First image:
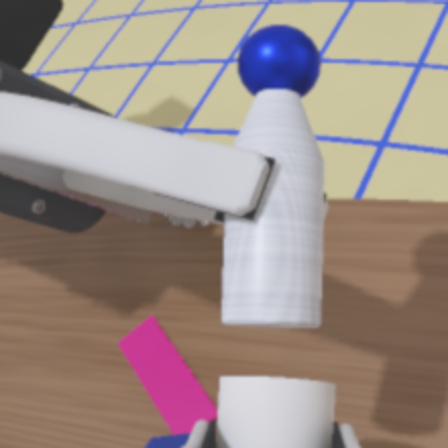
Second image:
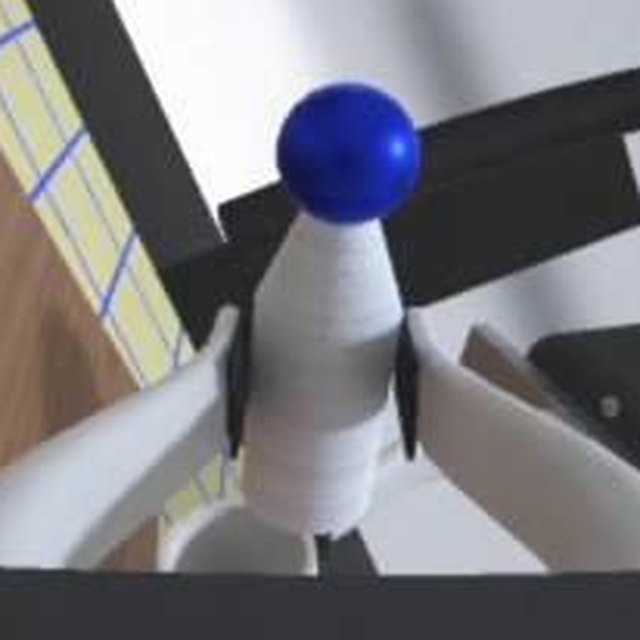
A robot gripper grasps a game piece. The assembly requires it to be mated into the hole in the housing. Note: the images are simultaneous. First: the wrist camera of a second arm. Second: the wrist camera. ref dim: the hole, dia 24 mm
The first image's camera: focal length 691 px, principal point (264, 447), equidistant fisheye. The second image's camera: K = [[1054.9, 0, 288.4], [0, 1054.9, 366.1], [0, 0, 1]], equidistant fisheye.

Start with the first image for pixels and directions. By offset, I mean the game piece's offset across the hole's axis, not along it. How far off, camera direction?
12.0 mm too close to the camera.
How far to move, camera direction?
12.0 mm away from the camera.
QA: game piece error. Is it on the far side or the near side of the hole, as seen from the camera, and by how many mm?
Near side, 12.0 mm
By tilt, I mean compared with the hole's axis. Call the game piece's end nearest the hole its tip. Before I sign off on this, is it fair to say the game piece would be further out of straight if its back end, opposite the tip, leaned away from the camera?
No
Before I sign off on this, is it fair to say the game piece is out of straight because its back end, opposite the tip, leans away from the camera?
No
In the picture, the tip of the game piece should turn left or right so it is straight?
left
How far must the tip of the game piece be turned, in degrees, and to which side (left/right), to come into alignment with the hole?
2 degrees, left
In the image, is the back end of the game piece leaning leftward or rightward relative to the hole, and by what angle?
Leftward, 2°
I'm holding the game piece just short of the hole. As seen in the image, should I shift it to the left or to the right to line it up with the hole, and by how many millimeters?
To the right, 2.3 mm
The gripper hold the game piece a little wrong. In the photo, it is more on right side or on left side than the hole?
Left side
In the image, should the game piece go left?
No
